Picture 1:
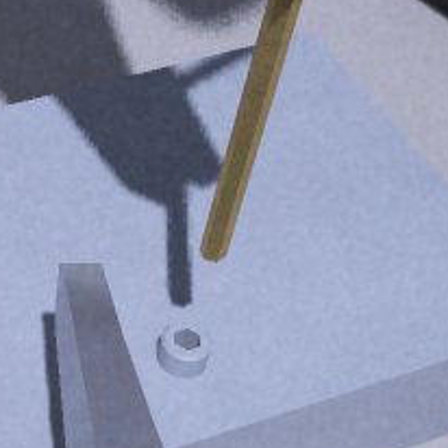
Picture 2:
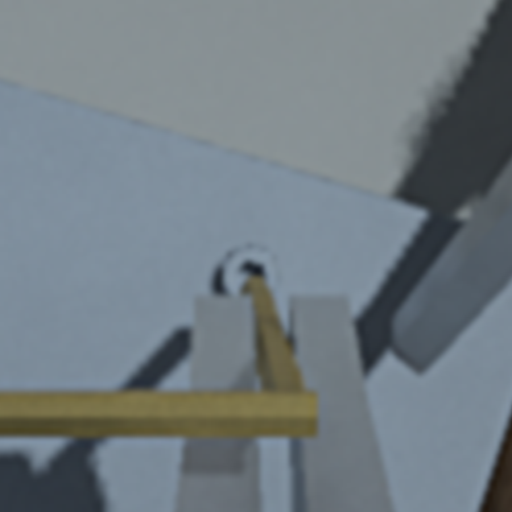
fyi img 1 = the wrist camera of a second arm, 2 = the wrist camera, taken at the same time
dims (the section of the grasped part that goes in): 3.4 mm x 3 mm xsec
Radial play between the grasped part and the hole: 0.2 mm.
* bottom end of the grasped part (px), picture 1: (212, 254)
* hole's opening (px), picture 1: (187, 339)
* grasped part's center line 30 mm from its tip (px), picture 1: (266, 64)
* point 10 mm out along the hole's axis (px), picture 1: (201, 290)
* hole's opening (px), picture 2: (251, 276)
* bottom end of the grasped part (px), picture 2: (255, 290)
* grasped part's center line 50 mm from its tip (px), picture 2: (272, 349)
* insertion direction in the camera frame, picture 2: [0.00, -0.15, 0.99]
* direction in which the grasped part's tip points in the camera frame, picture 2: [0.00, -0.15, 0.99]
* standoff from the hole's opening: 17 mm
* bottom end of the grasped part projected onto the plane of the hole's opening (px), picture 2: (251, 275)
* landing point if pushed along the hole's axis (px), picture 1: (187, 339)
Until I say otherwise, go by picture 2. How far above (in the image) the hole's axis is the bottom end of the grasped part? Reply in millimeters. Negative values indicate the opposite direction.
0
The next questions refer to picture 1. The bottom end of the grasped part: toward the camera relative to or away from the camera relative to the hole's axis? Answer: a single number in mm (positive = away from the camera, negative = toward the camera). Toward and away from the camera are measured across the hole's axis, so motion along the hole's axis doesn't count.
0
